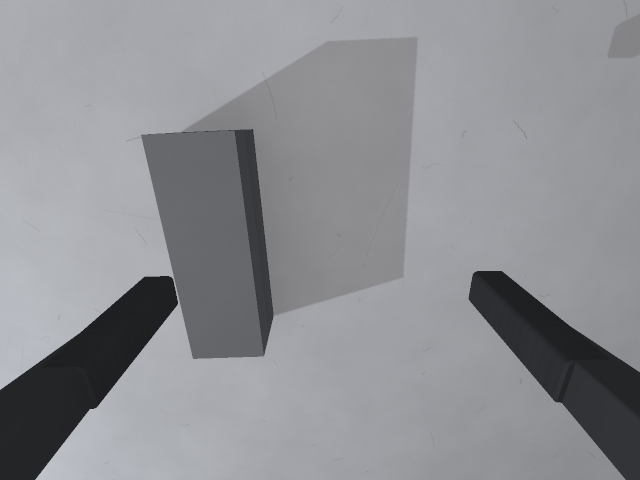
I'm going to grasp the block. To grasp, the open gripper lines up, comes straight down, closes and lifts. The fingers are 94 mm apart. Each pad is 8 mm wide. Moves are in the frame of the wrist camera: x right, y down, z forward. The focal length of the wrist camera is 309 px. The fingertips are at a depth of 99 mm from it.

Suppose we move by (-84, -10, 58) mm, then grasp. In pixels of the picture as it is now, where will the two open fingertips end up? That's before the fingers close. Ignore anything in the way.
(64, 252) and (248, 249)

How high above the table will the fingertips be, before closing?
21 mm

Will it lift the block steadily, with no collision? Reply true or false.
false
